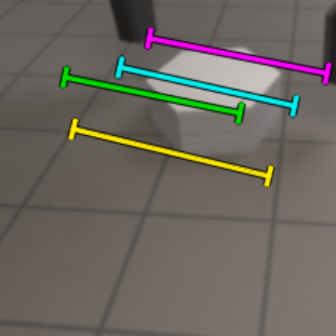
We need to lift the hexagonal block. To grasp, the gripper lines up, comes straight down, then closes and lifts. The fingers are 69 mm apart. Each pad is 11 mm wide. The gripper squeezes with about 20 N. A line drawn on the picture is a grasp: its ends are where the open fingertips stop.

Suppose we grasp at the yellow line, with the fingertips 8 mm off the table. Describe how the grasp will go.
The fingers miss it, and close on air.
